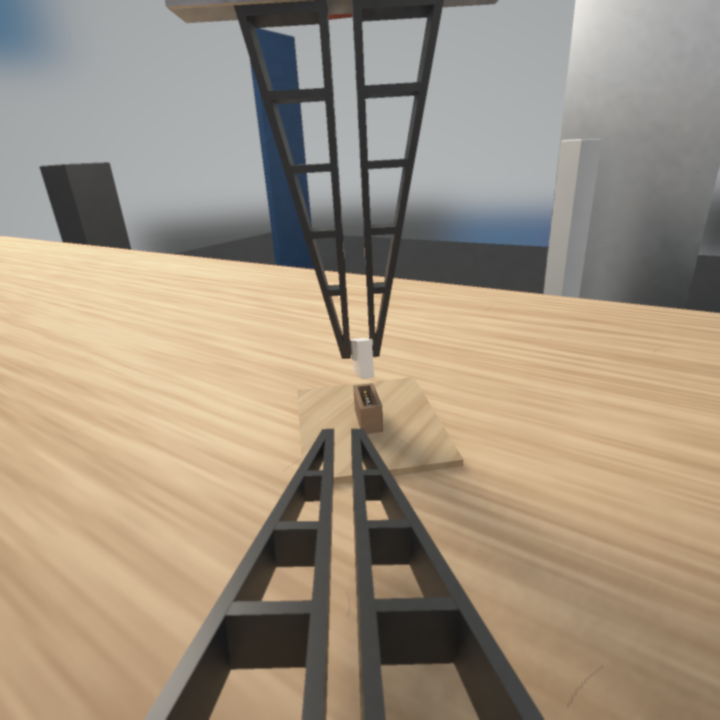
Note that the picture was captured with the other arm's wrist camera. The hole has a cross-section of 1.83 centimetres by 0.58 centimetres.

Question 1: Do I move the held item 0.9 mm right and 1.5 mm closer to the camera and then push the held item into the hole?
Not yet. Swing the held item's back end 2° right and 18° closer to the camera, pivoting on its lower end. Turn it 2° clockwise, as seen from its back end. Then make that move, and guide it straight in.
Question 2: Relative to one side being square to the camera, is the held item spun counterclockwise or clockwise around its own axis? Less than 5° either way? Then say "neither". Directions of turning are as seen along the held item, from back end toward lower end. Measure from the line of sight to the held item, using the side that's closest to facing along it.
Counterclockwise
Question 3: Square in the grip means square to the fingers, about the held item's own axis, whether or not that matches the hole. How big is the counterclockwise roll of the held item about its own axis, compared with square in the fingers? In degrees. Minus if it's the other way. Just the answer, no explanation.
10
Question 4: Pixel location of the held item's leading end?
(364, 375)
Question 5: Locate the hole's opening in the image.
(367, 395)
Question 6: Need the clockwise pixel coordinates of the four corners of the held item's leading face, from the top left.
(354, 374), (366, 372), (374, 377), (361, 379)
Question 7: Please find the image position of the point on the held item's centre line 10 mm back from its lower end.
(361, 352)
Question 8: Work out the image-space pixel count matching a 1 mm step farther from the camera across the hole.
1.1
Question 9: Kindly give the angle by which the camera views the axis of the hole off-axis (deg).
62
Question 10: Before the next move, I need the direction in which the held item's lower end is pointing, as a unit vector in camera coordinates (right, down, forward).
[0.09, 0.99, 0.11]
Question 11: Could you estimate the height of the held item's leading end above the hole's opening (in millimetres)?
8.5
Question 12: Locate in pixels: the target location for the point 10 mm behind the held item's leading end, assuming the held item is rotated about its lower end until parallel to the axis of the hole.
(362, 354)
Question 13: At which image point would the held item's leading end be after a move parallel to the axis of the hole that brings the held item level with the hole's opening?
(365, 393)
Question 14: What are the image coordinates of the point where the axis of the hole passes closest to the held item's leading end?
(366, 377)
